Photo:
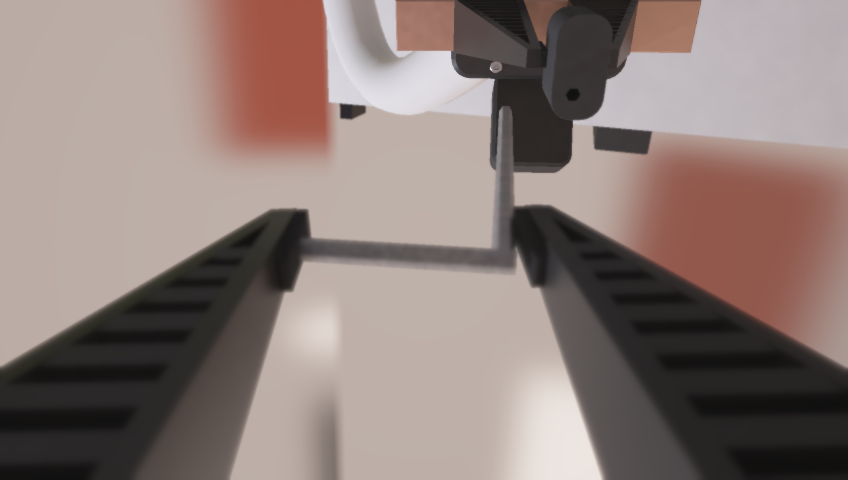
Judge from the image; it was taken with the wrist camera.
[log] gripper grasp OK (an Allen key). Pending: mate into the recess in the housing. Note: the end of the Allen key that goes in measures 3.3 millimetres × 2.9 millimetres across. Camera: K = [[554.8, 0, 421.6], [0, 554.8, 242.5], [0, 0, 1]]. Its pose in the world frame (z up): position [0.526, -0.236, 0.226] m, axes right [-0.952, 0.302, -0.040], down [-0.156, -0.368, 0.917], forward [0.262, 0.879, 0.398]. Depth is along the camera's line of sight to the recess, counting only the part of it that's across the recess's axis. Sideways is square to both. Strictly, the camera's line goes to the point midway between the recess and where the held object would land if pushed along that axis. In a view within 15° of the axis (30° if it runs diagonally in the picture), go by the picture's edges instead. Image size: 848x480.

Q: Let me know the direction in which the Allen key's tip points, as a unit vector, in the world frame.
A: [0.17, 0.98, -0.08]
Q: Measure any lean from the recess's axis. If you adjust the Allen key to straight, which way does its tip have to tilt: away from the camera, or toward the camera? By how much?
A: Toward the camera, 2 degrees
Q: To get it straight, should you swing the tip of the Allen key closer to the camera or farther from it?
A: closer
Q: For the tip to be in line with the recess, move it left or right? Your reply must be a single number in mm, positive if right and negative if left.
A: +16.9
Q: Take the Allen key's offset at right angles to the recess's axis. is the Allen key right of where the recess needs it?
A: no
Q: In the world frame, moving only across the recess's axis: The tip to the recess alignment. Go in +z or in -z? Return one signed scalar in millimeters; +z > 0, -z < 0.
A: -4.8
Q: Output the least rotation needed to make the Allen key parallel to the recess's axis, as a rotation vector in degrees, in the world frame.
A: [0, 0, -3]
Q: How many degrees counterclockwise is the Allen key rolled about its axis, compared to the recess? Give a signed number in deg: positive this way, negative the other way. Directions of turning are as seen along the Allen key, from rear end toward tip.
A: 0
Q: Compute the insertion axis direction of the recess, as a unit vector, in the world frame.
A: [0.22, 0.97, -0.08]
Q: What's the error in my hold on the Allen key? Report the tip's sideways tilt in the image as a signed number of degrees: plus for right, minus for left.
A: 3°
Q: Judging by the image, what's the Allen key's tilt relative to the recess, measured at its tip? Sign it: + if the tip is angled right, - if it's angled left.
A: 3°
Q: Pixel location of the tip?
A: (505, 111)
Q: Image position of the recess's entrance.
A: (573, 94)
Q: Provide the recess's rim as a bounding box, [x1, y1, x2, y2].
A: [566, 88, 580, 101]
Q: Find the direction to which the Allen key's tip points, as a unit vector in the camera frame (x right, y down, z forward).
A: [0.14, -0.46, 0.88]
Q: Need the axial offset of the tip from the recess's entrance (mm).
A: 1.4
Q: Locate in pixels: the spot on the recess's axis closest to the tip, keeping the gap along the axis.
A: (573, 96)
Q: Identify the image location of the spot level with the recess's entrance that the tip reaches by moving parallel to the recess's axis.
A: (505, 110)
